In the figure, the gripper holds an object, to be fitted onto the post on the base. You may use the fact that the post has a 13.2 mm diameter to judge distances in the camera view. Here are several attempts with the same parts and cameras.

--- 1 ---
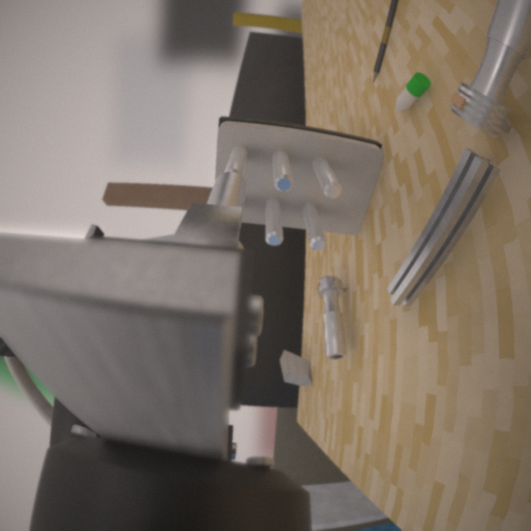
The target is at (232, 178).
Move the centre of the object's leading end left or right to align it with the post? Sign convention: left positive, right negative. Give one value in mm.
0.0

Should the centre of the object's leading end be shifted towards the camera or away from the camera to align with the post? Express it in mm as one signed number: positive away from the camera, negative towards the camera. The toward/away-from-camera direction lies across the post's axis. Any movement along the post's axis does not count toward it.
0.0
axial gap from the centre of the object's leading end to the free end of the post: 12.6 mm

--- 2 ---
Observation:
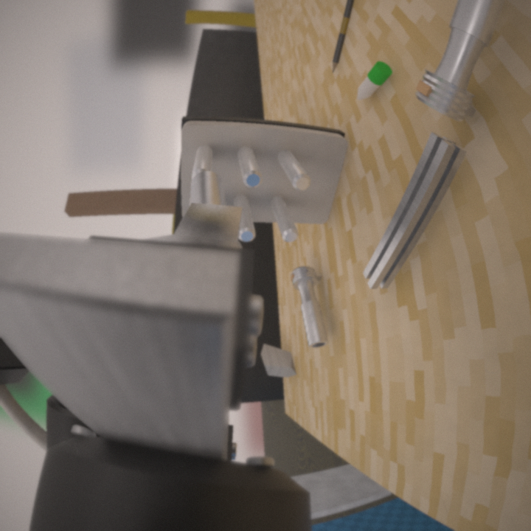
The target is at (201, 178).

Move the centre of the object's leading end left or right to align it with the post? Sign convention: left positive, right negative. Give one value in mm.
4.0
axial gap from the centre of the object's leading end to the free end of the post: 11.8 mm

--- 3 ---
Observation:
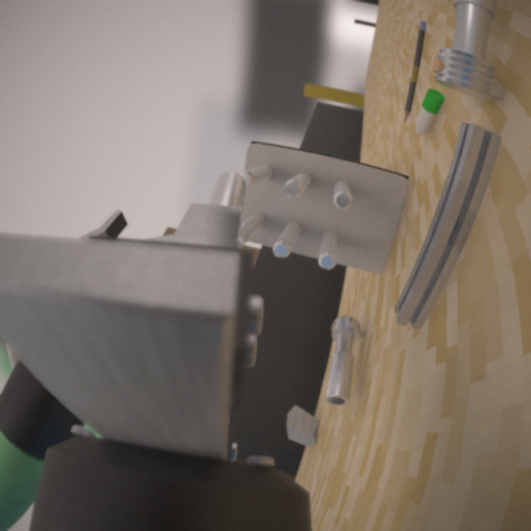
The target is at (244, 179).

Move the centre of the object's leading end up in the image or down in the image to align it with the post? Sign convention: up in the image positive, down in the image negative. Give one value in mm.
1.0

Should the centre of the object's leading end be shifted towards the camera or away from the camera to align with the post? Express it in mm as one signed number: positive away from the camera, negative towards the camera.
-1.9
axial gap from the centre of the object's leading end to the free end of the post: 23.7 mm

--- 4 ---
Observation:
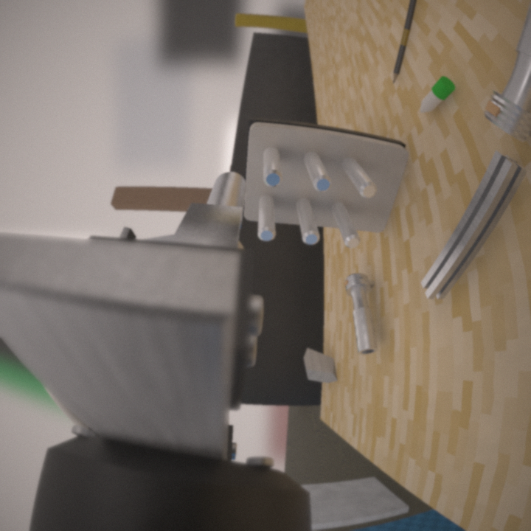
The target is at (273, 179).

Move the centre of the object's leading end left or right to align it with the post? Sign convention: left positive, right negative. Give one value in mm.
-26.9
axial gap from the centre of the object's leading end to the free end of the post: 15.4 mm
